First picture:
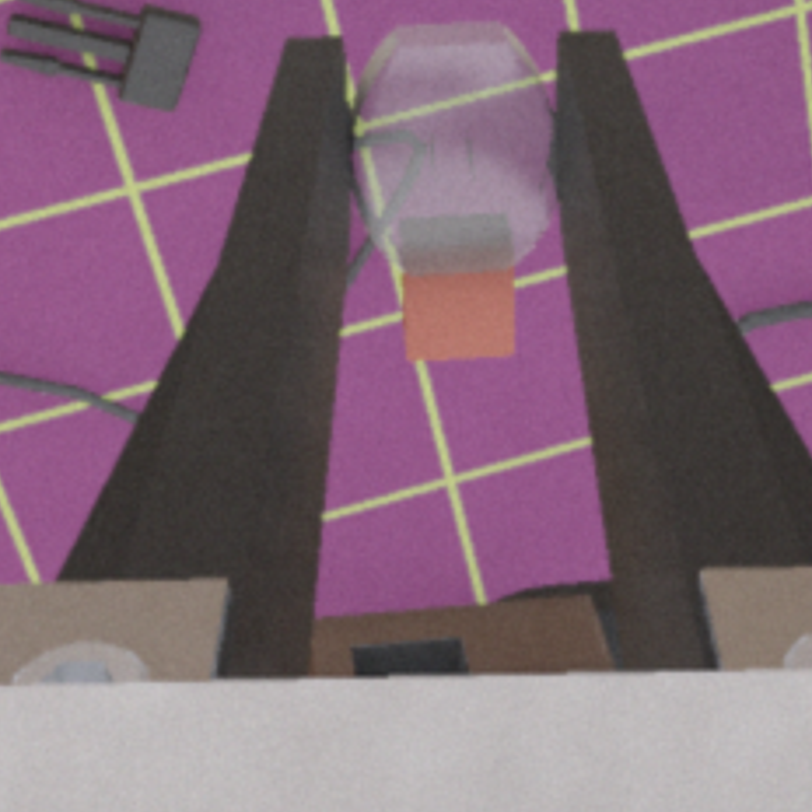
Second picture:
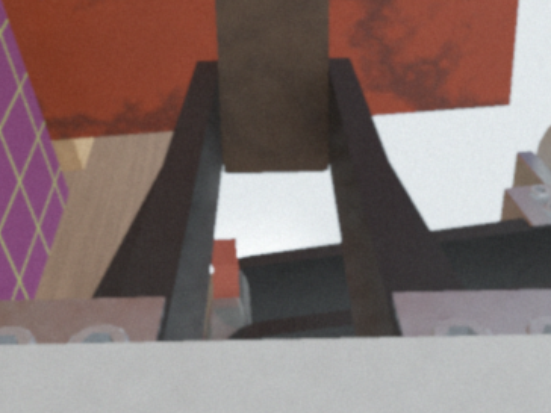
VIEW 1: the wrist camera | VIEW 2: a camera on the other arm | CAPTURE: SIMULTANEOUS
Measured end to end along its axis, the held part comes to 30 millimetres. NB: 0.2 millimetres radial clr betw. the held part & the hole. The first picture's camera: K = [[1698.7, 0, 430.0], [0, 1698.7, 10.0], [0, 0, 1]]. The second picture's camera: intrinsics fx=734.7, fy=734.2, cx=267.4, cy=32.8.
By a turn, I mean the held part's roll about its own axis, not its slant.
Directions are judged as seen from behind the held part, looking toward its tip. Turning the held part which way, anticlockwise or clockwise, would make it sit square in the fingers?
Clockwise
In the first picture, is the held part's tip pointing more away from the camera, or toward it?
Away
